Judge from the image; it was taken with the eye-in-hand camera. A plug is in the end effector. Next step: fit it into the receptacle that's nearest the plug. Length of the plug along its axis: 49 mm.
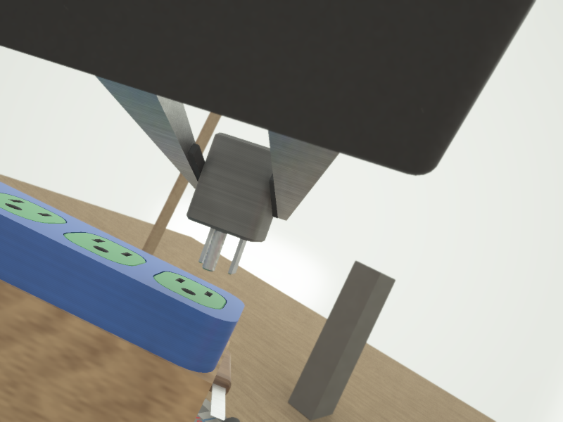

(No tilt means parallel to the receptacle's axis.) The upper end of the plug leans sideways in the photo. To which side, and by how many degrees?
Left, 6°

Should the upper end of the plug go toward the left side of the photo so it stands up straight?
No

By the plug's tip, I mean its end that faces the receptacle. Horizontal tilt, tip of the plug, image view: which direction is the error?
Right

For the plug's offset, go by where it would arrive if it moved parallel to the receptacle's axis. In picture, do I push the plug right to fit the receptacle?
No

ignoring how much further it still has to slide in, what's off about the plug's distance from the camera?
it's too close

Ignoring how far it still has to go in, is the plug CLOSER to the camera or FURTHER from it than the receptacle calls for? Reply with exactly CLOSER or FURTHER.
CLOSER

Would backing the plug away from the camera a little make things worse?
No
